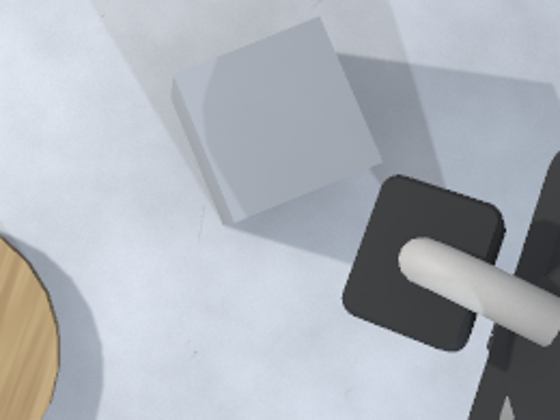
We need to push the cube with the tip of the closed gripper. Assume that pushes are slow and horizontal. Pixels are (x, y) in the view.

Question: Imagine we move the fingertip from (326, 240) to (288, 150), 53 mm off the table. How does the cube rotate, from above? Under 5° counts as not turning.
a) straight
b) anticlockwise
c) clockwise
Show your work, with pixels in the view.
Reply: In the view, it goes mostly up.
The center of mass is at (268, 127). Projected to the push's height, it's at (275, 120).
The push's line passes through the center of mass.
Pushing up, through the center of mass, slides it with almost no turn.
Answer: a
